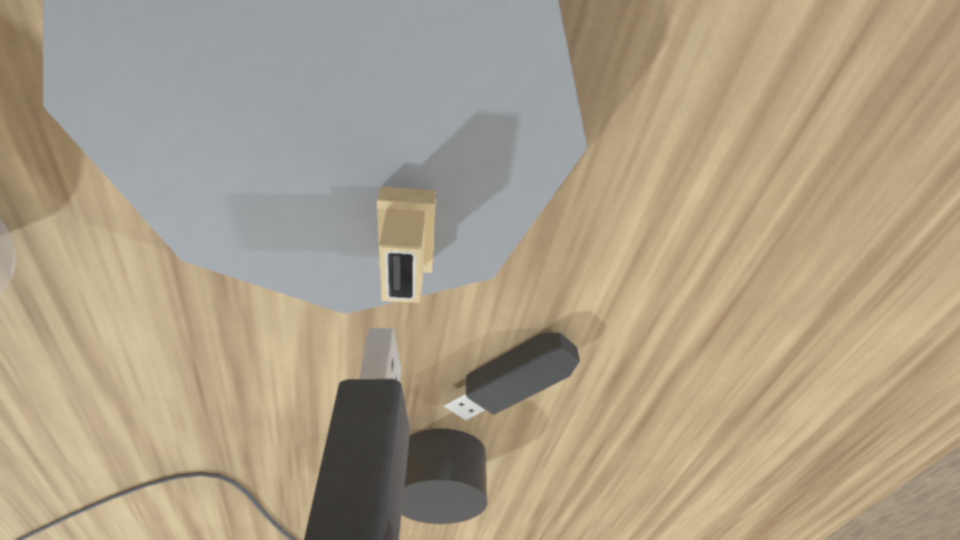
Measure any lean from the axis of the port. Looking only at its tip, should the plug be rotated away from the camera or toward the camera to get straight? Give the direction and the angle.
Away from the camera, 1.9°
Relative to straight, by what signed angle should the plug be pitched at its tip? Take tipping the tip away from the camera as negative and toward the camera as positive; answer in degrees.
-1.9°
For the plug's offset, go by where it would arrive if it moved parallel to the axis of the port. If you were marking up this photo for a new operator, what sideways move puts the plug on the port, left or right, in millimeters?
Right, 1 mm
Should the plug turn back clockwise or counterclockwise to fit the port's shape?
clockwise
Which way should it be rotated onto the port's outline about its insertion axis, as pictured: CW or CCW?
CW
